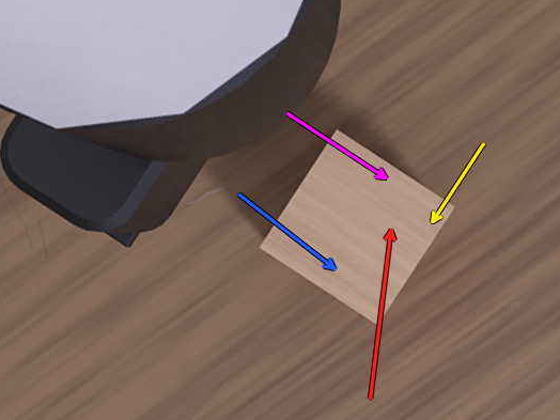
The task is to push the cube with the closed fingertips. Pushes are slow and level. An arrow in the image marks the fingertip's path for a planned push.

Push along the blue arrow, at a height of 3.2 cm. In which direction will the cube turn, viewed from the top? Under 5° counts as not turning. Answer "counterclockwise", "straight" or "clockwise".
counterclockwise
